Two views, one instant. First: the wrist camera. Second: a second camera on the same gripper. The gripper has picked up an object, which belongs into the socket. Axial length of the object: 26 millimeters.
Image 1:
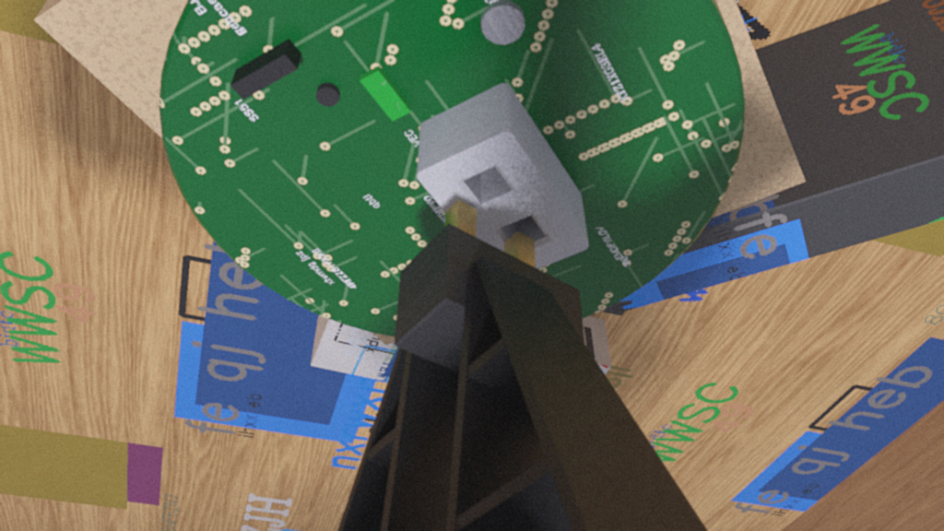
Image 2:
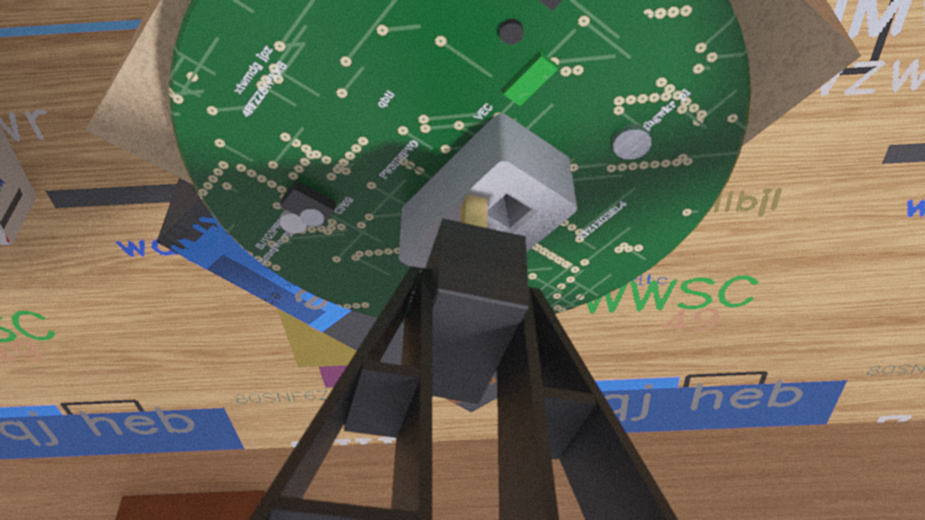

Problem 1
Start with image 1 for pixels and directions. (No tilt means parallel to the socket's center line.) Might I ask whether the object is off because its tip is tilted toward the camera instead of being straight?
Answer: Yes
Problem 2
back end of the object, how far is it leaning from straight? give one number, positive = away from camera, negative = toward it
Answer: +2°
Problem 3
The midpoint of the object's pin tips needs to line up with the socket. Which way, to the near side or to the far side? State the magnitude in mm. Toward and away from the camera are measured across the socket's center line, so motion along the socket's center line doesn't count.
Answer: Near side, 3 mm
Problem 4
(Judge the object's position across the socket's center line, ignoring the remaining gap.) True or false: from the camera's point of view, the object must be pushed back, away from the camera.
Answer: False
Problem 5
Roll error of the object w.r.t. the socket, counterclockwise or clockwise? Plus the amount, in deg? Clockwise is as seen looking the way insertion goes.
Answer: Counterclockwise, 23°
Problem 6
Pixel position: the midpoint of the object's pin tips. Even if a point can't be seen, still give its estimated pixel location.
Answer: (490, 226)
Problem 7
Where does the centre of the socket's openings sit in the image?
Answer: (506, 212)
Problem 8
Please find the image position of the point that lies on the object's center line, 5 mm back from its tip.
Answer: (490, 248)
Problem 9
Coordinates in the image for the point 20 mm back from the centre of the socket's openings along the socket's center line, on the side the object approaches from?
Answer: (511, 305)
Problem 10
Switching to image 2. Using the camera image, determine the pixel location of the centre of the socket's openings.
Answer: (485, 234)
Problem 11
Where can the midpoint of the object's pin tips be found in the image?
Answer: (464, 229)
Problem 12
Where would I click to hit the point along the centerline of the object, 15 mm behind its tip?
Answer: (462, 295)
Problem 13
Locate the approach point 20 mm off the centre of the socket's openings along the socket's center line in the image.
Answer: (488, 325)
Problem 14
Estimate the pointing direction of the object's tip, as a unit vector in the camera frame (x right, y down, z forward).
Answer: [0.02, -0.72, 0.69]
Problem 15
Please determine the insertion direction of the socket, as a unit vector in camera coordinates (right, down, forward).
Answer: [-0.01, -0.73, 0.69]
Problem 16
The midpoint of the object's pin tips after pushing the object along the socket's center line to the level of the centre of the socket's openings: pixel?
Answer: (464, 228)
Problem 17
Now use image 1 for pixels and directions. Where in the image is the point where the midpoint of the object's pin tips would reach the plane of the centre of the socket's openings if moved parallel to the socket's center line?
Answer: (490, 225)
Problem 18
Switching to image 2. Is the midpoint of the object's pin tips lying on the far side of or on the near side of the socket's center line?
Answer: Near side
